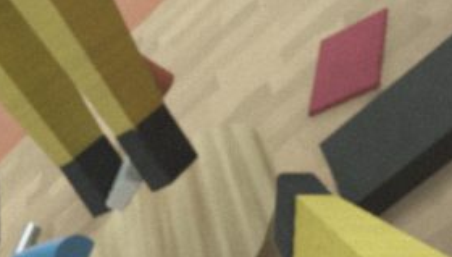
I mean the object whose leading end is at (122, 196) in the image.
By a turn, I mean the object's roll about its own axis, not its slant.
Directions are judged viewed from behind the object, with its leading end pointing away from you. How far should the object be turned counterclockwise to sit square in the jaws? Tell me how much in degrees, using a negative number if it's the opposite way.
23.3
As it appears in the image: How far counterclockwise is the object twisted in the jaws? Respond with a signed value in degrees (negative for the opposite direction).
23.3
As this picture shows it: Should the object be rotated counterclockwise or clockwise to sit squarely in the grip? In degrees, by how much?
clockwise, 23.3 degrees
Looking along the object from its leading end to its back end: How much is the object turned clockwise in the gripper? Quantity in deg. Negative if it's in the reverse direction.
-23.3
